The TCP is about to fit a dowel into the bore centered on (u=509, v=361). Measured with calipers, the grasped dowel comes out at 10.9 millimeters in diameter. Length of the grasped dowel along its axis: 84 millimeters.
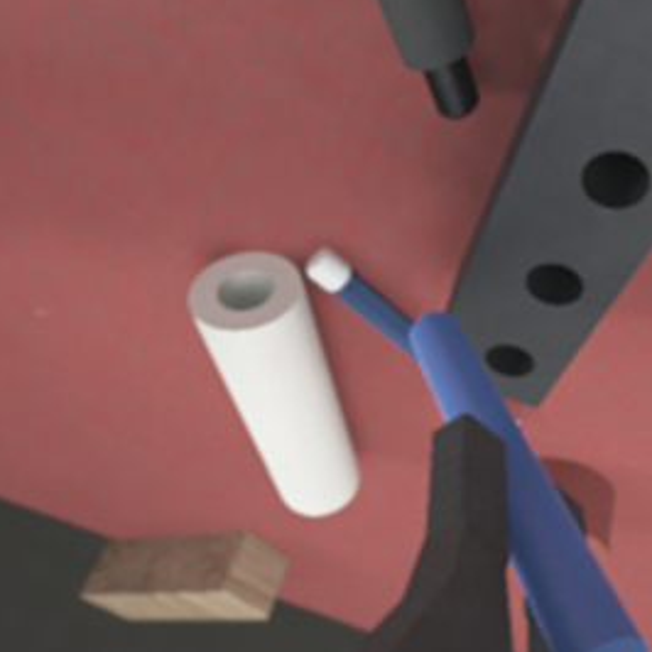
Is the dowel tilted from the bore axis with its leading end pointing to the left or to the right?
left
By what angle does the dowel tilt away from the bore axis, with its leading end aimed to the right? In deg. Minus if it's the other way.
-24
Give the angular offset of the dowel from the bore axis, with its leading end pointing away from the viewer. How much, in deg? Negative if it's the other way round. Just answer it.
+26
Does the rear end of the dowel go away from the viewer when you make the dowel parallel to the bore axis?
yes
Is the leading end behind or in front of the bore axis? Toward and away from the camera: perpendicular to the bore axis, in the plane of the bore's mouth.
in front
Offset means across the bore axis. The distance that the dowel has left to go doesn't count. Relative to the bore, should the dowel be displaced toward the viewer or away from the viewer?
Away from the viewer
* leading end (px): (435, 334)
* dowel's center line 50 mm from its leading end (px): (514, 486)
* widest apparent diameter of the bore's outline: 51 px
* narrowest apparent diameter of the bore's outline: 32 px
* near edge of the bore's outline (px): (515, 345)
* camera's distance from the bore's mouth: 17.9 cm
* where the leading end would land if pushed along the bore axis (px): (451, 283)
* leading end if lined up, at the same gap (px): (498, 410)
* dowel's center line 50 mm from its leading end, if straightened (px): (364, 553)
